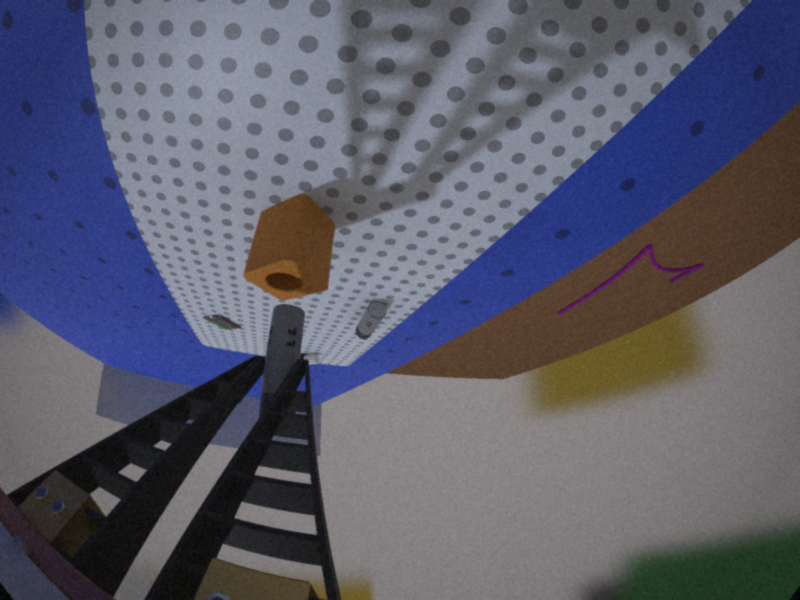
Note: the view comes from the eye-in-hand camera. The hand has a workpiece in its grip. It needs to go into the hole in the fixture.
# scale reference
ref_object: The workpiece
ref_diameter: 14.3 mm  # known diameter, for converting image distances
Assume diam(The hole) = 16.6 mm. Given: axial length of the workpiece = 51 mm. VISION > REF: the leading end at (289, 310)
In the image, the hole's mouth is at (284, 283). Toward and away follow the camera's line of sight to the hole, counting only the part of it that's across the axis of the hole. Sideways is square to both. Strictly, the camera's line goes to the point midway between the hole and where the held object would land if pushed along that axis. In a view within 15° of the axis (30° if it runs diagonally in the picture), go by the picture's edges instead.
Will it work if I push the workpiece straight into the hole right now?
Not yet. Tilt the workpiece's rear end 2 degrees away from the camera, pivoting on its leading end. Move the workpiece 4.1 mm left and 4.5 mm toward the camera. Then slide it straight in.
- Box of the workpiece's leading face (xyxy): [273, 303, 305, 317]
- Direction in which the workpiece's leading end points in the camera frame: [-0.02, -0.87, 0.49]
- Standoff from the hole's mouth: 10.7 mm
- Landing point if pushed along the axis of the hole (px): (292, 289)
